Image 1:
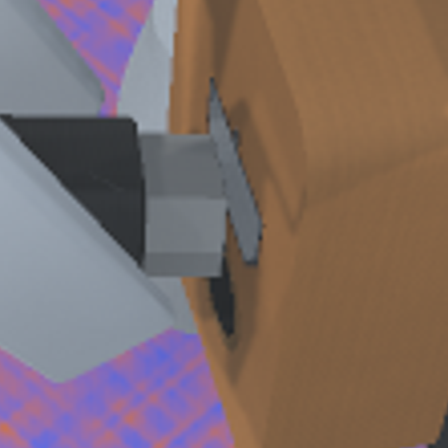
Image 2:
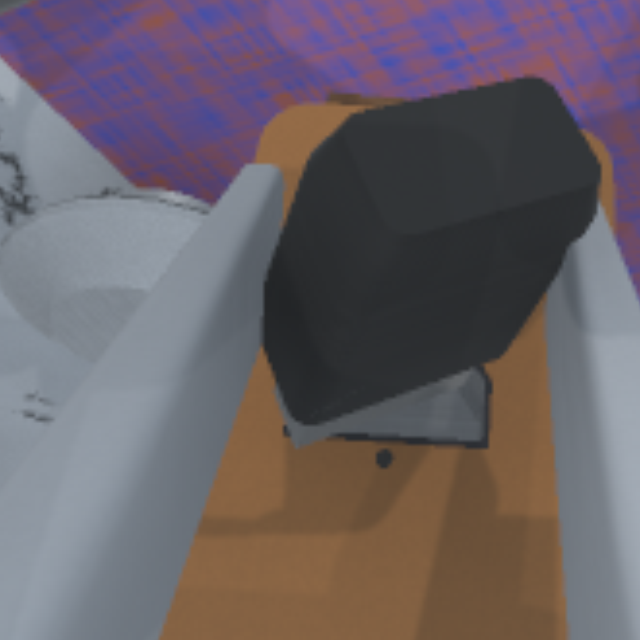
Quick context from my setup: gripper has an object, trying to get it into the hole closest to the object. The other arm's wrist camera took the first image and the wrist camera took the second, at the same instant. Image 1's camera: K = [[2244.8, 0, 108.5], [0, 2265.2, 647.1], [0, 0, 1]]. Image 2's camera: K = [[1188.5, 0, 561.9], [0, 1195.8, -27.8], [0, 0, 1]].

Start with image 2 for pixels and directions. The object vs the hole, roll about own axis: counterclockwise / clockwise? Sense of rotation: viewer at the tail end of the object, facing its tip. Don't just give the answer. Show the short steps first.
Across its tip, its midline runs from (343, 328) to (381, 417)
Matched to the hole, that would run from (368, 327) to (355, 419)
So it's rolled about 31° counterclockwise
=> Counterclockwise

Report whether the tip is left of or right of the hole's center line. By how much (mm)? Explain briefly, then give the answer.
Tip at (362, 371), hole at (392, 385)
Gap along the axis ≈ 3.0 mm
Pushed straight in, it lands at (362, 385)
Its miss has a component of 30.8 px left
Scale that way ≈ 8.52 px/mm
Offset = 30.8 / 8.52 = 3.6 mm
=> Left, 3.6 mm

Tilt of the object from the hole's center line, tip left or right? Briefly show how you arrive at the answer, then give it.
Tip at (362, 371)
30 mm back along its center line: (434, 231)
If it were straight, that would be at (366, 216)
The difference has a component of 68.3 px right
At about 10.05 px/mm, that's 68.3 / 10.05 = 6.8 mm
Its tail end leans asin(6.8 / 30) = 13° that way, so its tip points left
=> Left

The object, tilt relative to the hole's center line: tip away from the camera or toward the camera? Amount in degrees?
Away, 2°
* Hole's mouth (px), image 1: (232, 182)
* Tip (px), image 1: (217, 209)
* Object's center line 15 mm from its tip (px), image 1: (98, 208)
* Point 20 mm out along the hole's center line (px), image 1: (79, 212)
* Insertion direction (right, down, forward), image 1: [0.97, -0.21, 0.13]
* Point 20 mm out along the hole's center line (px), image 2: (398, 291)
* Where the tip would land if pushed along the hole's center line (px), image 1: (240, 205)
